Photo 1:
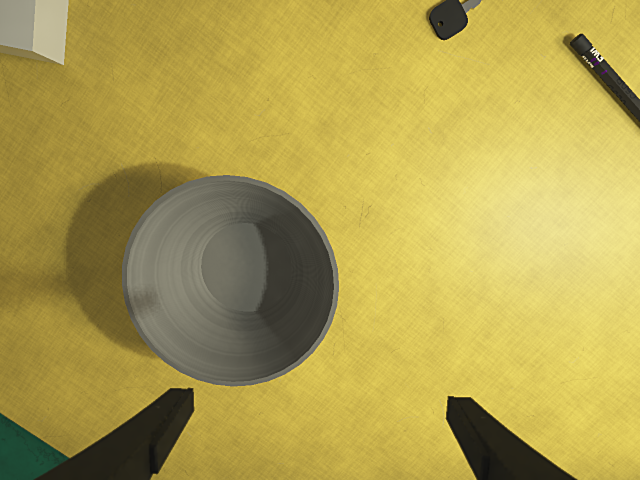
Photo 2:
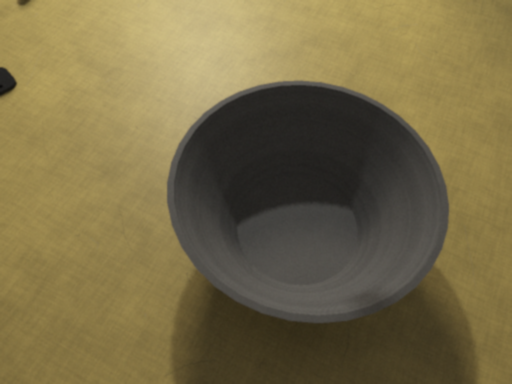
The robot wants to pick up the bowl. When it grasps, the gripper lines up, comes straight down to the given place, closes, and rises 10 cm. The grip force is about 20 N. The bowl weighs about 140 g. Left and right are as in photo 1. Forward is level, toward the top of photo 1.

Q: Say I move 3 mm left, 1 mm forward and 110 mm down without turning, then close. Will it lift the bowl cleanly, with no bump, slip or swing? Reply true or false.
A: false

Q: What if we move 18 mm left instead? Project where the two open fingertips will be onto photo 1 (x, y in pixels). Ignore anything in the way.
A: (144, 398) and (395, 406)

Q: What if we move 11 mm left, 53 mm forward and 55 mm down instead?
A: (206, 233) and (391, 238)
